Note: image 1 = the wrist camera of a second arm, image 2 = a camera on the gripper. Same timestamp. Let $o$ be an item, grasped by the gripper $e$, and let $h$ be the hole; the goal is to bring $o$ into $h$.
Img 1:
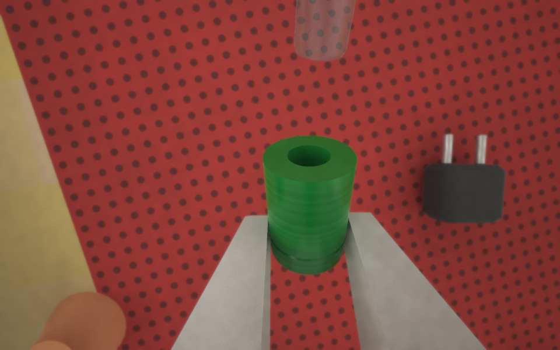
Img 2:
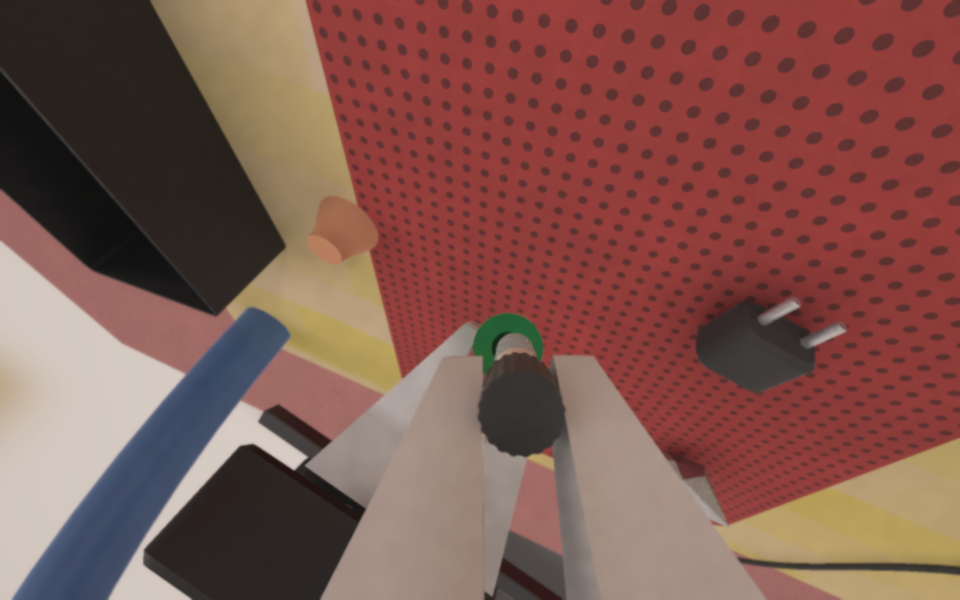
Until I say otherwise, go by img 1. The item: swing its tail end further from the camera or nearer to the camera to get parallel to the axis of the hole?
further
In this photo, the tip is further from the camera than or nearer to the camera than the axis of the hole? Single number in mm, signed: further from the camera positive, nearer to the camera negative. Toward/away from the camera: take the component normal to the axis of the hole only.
-0.3
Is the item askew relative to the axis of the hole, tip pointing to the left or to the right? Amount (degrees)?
left, 5°
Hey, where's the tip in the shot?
(319, 52)
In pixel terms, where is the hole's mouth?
(308, 155)
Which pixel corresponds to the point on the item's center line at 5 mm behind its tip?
(323, 19)
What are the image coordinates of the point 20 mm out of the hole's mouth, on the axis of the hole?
(311, 56)
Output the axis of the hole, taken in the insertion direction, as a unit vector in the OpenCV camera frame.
[0.04, 0.84, 0.55]
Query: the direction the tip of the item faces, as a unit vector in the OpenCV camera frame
[-0.02, 0.73, 0.68]
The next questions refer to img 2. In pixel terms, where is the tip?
(514, 350)
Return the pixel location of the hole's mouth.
(508, 348)
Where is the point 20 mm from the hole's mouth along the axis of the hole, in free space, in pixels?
(510, 346)
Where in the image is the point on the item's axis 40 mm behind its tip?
(519, 395)
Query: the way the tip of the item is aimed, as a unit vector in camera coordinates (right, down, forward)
[0.07, -0.03, 1.00]
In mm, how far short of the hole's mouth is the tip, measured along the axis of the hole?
20.5 mm
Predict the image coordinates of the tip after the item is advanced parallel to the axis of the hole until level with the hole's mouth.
(511, 351)
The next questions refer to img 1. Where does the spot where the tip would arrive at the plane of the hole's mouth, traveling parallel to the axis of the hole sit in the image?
(315, 155)
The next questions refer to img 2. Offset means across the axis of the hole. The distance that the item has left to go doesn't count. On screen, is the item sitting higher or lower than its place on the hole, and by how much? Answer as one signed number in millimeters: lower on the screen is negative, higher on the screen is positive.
-1.1 mm
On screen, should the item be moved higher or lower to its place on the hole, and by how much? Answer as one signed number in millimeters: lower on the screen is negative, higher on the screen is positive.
+1.1 mm
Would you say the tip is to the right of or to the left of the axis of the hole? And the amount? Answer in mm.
right, 0.9 mm
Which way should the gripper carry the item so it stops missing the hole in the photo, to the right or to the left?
It should carry it to the left.
